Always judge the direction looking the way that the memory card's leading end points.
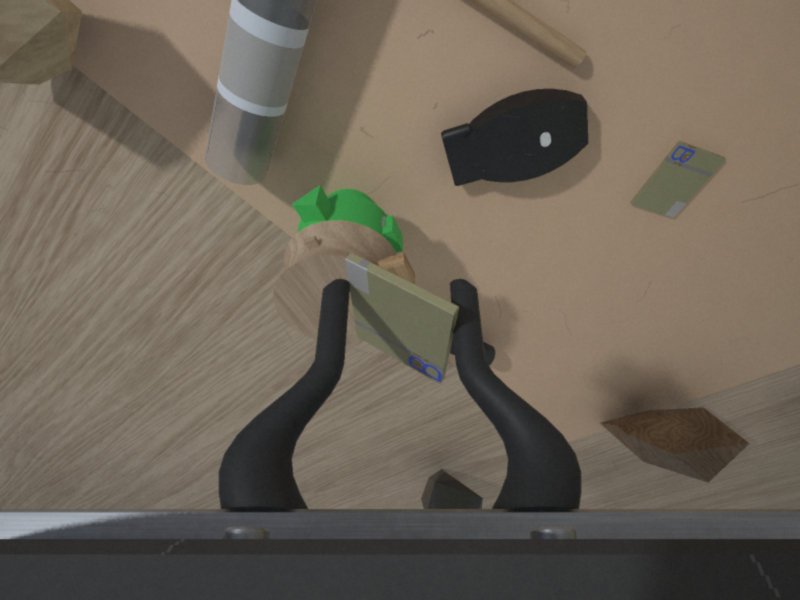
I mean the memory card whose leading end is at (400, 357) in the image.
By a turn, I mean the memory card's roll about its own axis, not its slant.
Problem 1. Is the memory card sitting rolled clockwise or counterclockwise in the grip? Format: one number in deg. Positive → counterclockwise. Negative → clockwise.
-32.0
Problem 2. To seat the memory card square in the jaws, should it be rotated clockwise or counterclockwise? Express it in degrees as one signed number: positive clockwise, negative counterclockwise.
-32.0
